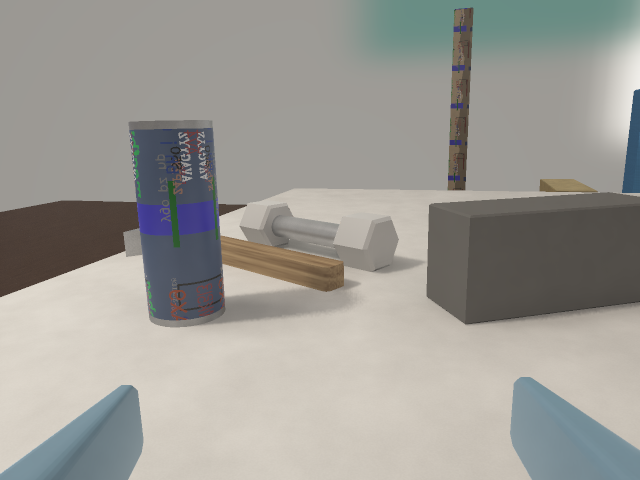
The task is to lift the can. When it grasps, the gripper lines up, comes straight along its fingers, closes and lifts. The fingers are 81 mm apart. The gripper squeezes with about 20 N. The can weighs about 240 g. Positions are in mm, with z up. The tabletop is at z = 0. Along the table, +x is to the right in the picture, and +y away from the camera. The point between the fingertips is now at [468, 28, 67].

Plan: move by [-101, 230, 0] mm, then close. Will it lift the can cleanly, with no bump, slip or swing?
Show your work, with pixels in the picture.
Open fingertips: [114, 223] and [233, 221]
Their height above the table: 67 mm
Way in: clear.
The fingers overlap it by 21 mm from their tips.
Width at the pads: 50 mm
Once gripped, the pads press on it about 15° from head-on.
Weight: about 240 g
Center of mass: [180, 221]
The pads can hold that.
Answer: Yes
